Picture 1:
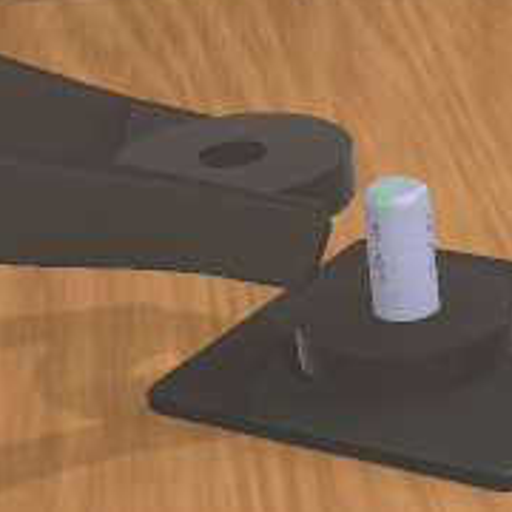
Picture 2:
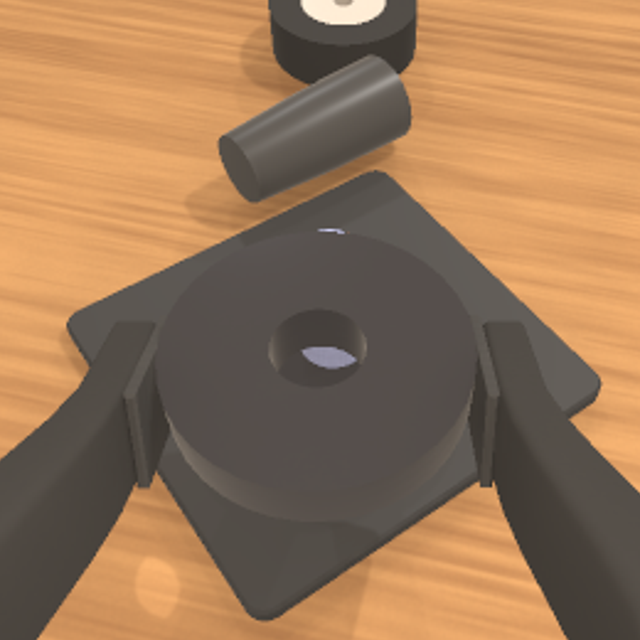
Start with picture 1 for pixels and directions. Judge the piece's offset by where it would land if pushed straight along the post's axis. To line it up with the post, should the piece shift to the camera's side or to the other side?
the other side

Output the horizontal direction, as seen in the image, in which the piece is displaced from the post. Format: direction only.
left
